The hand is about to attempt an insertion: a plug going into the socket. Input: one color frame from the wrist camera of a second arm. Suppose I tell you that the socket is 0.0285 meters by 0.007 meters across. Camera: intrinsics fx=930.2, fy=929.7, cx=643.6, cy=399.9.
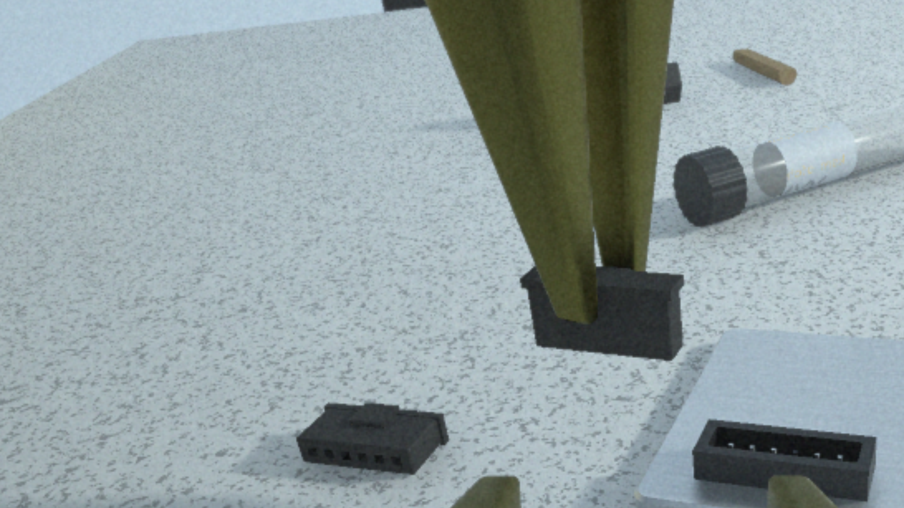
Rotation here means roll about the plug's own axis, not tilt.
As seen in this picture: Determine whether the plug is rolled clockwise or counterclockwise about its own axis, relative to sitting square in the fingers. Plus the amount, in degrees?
13° counterclockwise
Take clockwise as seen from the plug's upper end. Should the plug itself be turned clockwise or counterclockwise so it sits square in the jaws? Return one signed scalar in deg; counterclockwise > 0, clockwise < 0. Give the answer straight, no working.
-13
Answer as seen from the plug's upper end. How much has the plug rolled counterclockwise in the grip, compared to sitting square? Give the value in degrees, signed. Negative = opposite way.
13
